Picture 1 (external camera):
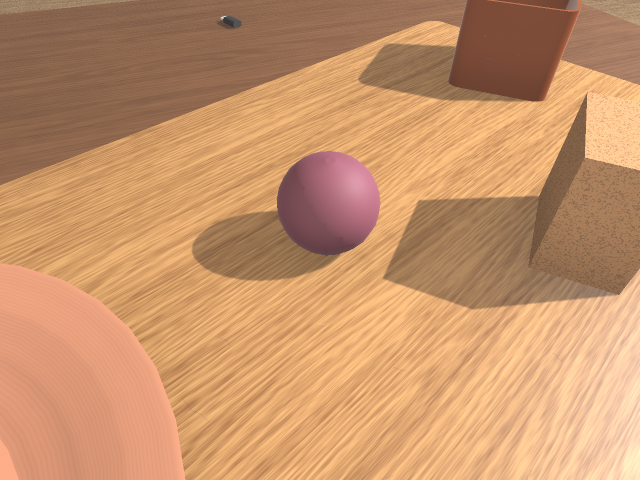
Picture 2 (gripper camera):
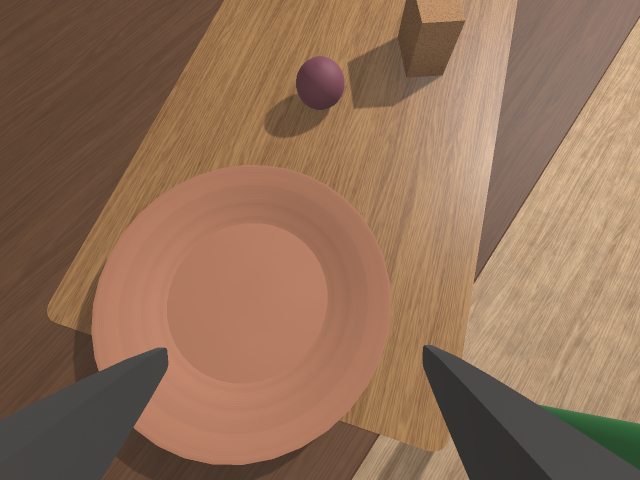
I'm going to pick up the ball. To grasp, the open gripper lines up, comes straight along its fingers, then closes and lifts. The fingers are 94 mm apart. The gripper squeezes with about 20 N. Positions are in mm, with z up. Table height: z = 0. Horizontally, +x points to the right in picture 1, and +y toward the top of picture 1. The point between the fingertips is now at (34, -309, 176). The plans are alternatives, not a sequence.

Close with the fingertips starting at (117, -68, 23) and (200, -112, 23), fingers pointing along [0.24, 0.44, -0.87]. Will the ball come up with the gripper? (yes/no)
no

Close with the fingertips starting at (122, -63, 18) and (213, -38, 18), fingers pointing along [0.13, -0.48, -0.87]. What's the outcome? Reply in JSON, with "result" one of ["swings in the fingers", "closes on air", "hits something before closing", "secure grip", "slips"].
{"result": "slips"}

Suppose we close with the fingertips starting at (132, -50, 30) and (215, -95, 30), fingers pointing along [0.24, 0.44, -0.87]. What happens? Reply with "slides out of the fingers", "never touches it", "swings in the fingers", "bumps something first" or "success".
success

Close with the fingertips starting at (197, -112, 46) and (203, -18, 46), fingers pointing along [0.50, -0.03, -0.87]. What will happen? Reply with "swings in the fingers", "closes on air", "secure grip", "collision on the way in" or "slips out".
closes on air

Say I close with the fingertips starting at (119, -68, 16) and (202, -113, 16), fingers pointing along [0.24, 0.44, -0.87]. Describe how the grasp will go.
A finger catches its edge, and pushes it aside.

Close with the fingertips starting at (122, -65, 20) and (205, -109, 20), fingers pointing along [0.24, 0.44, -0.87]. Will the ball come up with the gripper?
No

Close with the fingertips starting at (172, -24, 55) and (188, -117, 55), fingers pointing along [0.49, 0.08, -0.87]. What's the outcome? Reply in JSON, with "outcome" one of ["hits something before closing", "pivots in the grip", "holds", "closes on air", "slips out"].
{"outcome": "closes on air"}
